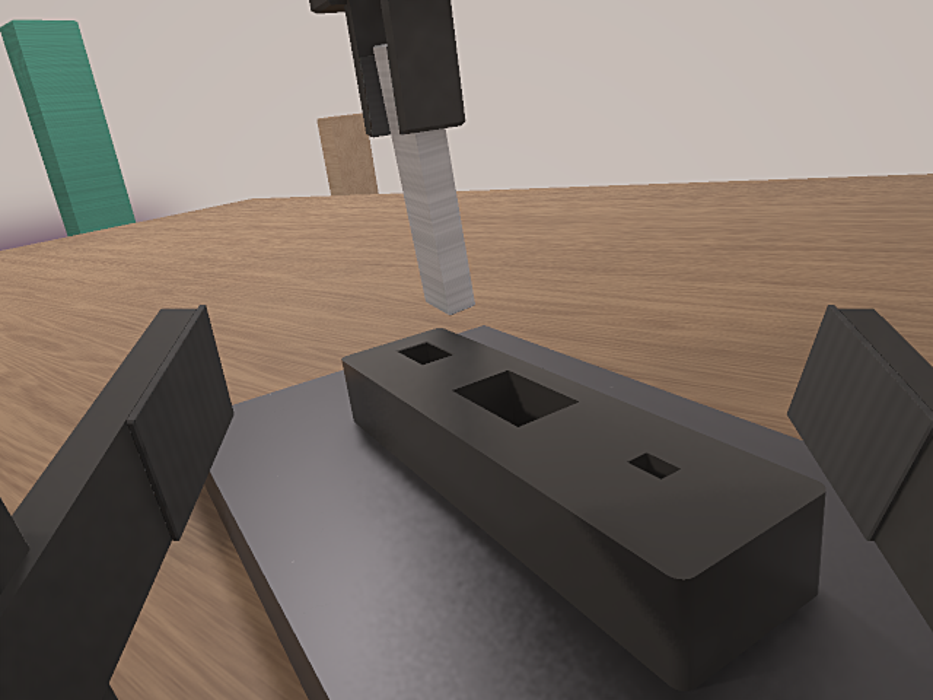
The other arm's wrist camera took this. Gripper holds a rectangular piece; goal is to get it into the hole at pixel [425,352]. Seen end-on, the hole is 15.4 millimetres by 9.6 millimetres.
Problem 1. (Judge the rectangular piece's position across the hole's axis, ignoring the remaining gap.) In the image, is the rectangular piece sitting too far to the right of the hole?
Yes

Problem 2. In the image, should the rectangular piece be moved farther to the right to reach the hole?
No

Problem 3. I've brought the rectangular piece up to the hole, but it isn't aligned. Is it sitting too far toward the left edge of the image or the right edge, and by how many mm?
The right edge, 9.3 mm

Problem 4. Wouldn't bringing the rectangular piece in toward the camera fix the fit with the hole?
Yes

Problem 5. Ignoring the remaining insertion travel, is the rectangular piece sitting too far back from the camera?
Yes.

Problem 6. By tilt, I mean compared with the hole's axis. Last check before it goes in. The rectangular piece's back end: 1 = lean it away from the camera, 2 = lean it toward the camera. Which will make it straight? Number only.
1

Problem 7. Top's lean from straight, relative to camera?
8° toward the camera.

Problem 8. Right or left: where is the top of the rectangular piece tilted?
left

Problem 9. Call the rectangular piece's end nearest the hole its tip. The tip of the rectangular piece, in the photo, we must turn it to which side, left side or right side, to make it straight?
left

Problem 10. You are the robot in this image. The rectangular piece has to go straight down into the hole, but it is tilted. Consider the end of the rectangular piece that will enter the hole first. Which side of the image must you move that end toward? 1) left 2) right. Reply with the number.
1
